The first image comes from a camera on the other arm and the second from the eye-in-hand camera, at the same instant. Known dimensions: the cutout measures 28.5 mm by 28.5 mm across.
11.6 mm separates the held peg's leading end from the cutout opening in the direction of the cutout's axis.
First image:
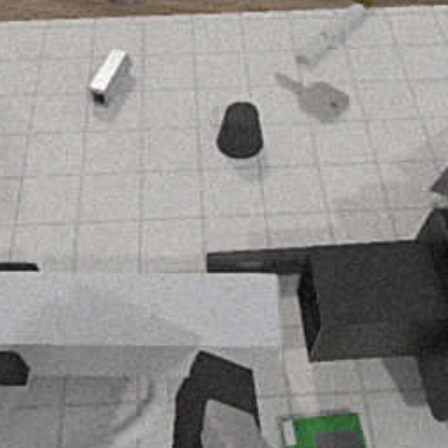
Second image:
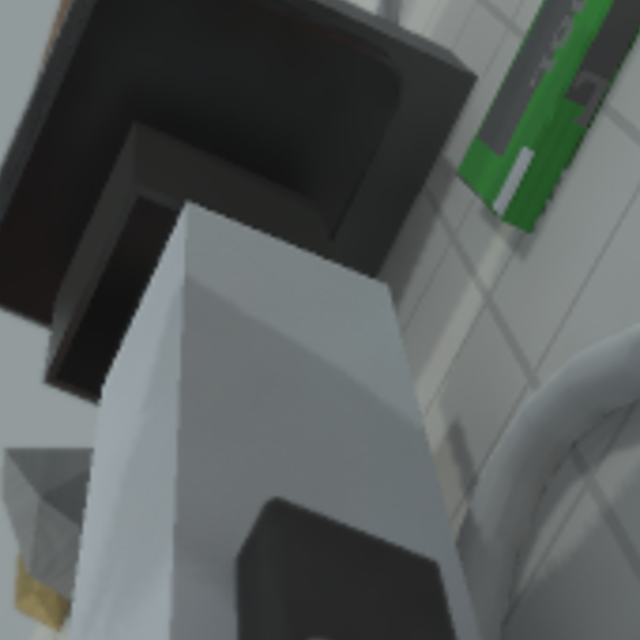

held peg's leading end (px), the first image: x=276, y=327
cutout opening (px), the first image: x=308, y=306
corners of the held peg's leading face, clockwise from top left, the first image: x=278, y=278, x=283, y=345, x=274, y=374, x=271, y=312
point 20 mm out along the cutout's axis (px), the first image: x=252, y=309
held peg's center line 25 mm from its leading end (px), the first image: x=207, y=326
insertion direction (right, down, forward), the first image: [1.00, -0.06, 0.02]
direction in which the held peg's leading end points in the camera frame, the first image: [1.00, 0.01, -0.02]
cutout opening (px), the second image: x=191, y=328
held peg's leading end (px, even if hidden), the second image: x=242, y=333
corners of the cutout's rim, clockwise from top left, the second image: x=138, y=194, x=329, y=278, x=240, y=455, x=54, y=378
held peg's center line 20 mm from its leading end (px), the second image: x=245, y=397
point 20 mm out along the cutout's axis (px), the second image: x=195, y=377
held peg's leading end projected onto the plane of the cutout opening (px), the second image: x=238, y=307
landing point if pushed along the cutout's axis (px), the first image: x=308, y=325

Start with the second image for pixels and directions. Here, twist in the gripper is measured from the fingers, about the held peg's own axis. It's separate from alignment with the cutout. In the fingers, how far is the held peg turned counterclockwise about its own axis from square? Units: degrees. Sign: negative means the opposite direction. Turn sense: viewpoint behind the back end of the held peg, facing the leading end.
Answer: +0.7

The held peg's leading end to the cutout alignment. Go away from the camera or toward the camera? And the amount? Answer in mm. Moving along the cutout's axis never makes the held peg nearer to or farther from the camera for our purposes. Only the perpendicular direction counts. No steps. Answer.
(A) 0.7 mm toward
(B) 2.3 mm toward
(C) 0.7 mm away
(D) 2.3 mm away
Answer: D

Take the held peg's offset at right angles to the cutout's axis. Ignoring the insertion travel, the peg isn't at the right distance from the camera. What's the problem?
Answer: It's too close to the camera.

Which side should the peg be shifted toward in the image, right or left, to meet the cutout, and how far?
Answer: Left, 6.8 mm

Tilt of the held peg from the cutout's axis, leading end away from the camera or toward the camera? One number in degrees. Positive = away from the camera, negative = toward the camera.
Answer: -4.0

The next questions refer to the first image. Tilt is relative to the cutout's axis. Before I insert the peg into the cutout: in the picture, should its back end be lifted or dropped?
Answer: Dropped

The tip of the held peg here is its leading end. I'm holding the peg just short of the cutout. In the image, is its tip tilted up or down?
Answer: Down

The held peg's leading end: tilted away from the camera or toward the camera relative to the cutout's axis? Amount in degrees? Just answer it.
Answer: 2.0 deg toward

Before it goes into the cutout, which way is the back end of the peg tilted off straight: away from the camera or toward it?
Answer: The back end is tilted 2.0° away from the camera.
